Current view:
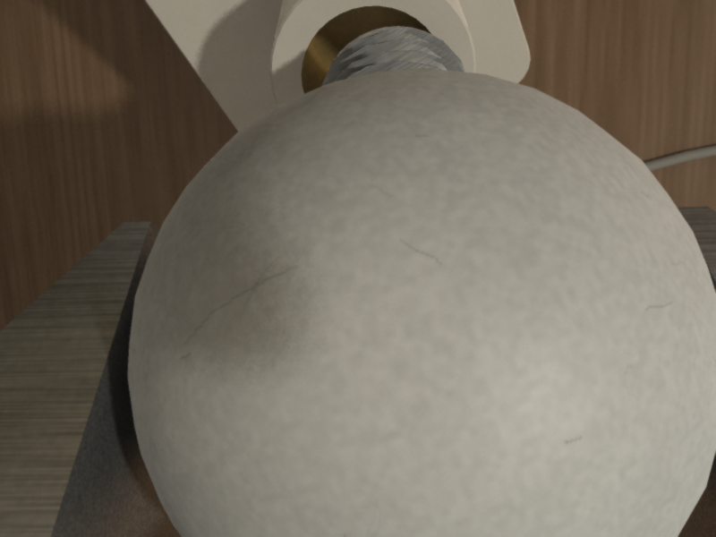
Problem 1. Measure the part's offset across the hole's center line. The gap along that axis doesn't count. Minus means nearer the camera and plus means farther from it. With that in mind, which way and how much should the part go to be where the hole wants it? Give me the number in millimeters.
+0.7 mm
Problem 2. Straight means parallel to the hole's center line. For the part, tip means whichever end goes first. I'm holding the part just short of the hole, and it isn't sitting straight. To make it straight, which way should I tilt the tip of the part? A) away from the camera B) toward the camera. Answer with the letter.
B
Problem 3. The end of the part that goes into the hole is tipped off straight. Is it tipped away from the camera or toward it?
away
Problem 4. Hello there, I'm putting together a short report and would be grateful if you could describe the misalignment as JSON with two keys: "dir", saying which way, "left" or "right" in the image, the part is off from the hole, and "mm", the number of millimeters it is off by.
{"dir": "right", "mm": 3.6}
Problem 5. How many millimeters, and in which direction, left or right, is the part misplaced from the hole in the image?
3.6 mm, right
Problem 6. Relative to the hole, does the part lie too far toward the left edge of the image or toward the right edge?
It lies too far toward the right edge.
